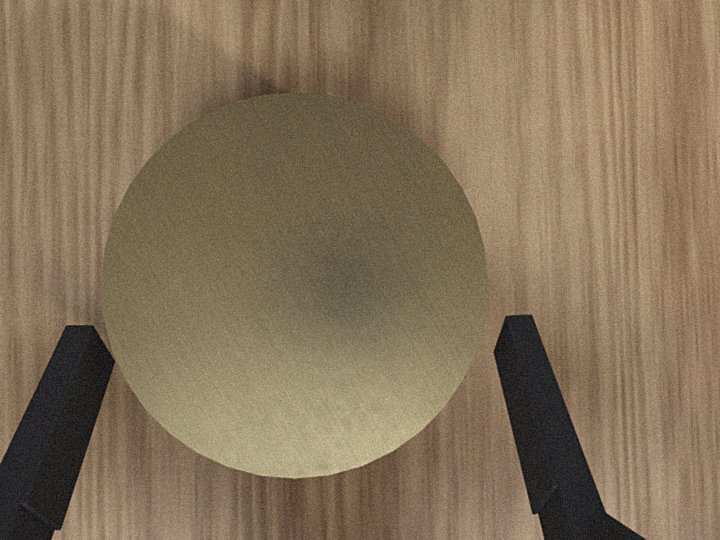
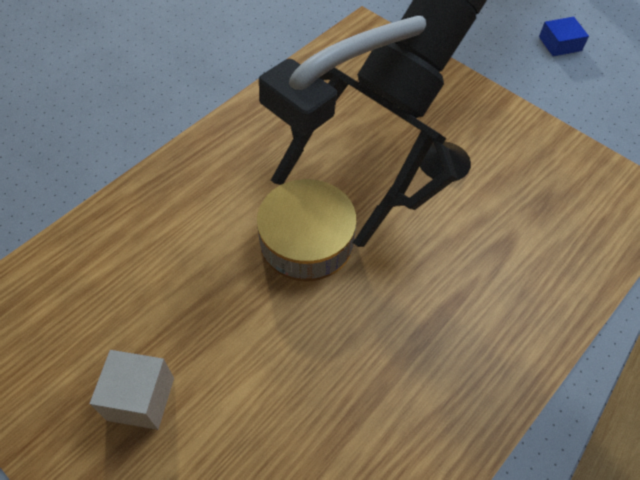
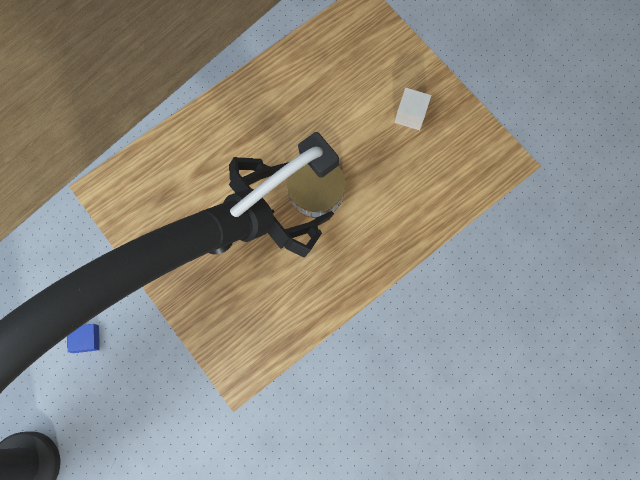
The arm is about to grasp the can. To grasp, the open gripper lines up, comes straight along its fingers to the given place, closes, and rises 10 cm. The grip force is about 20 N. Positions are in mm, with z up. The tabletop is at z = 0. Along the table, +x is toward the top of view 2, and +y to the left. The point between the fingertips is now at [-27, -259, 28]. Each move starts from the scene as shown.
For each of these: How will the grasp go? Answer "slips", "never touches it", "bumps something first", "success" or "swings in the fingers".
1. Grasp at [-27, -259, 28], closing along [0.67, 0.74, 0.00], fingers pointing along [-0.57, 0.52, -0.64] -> success
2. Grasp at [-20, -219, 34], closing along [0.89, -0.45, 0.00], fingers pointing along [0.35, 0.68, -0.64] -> slips
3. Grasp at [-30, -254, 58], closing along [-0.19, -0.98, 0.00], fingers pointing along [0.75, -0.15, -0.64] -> never touches it
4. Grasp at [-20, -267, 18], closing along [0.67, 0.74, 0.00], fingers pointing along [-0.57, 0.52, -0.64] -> success
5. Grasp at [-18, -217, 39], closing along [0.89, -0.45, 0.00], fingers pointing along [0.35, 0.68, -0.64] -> slips
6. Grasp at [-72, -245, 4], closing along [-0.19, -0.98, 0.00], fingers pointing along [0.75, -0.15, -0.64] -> bumps something first
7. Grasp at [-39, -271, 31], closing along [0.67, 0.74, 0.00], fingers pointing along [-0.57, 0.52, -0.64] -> bumps something first
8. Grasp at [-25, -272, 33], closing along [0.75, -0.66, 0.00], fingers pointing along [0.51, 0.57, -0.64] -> bumps something first
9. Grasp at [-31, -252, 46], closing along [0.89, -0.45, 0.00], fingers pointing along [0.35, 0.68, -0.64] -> never touches it
